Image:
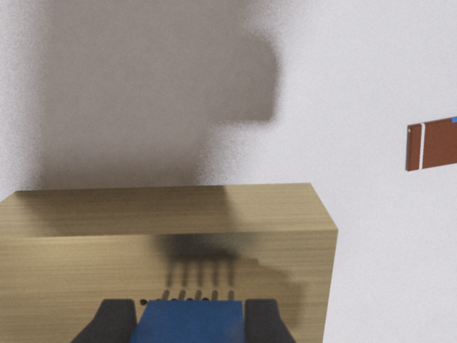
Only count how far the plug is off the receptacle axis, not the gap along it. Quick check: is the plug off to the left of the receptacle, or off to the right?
It's off to the right.
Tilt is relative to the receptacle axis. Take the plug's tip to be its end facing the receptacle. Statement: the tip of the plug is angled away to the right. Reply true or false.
true
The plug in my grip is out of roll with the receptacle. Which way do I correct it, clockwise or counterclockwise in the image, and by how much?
Counterclockwise, by 2°.
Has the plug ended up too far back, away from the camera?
No
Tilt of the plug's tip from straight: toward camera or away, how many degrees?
Away, 16°
